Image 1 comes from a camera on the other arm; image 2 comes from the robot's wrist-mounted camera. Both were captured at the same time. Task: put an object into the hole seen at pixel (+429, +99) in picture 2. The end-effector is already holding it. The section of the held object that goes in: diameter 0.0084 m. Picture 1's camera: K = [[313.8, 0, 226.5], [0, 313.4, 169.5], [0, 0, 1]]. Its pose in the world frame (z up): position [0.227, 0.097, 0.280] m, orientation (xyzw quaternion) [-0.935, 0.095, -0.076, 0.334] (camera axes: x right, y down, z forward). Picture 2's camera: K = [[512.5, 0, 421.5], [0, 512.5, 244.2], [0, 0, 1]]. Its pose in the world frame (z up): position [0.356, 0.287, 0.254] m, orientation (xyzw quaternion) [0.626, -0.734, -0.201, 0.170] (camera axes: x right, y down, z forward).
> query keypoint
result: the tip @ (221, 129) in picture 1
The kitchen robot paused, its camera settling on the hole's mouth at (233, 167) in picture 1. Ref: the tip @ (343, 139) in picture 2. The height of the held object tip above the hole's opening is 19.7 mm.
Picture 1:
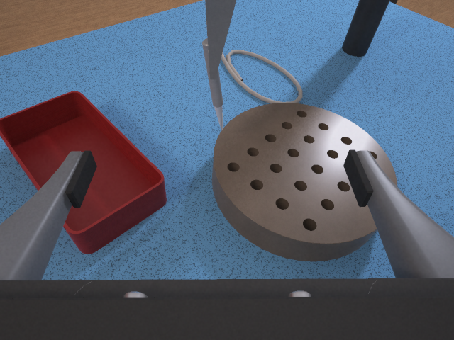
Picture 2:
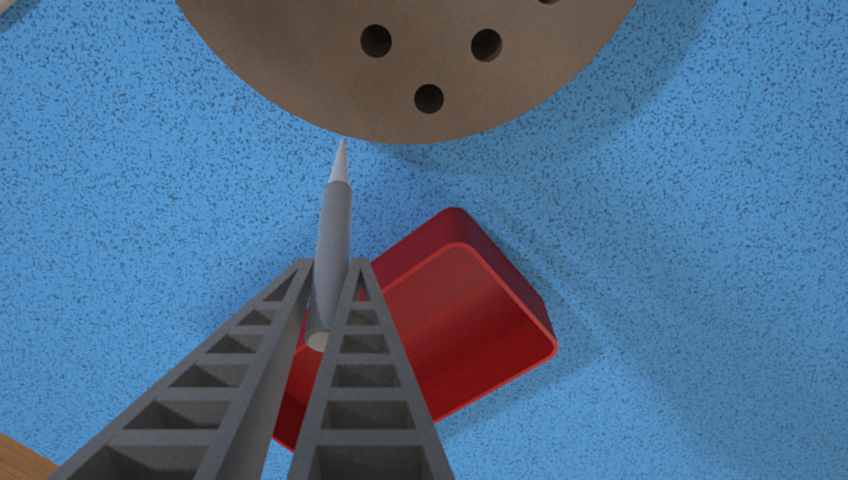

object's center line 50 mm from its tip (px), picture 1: (216, 92)
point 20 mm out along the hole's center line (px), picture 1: (235, 153)
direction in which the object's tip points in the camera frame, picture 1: [0.09, 0.57, 0.82]
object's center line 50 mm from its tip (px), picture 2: (336, 216)
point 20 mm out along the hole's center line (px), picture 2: (429, 112)
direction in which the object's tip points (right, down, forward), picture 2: [-0.07, -0.65, 0.76]
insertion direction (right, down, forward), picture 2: [0.00, -0.51, 0.86]
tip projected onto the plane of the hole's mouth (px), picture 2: (349, 124)
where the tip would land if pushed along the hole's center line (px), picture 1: (220, 143)

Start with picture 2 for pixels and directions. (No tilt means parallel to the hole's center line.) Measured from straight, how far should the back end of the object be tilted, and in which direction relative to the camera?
8.9°, toward the camera

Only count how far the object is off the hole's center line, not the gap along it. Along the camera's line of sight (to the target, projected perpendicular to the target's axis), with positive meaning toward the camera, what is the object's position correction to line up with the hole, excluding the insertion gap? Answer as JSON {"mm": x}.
{"mm": 18.4}

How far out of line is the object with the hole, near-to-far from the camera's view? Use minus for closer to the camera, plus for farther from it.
+18.4 mm

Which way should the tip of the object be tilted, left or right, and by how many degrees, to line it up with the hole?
Right, 6.3 degrees

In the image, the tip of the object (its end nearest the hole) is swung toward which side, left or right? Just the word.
left

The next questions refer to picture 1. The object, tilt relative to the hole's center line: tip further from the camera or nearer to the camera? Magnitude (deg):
further, 5.7°
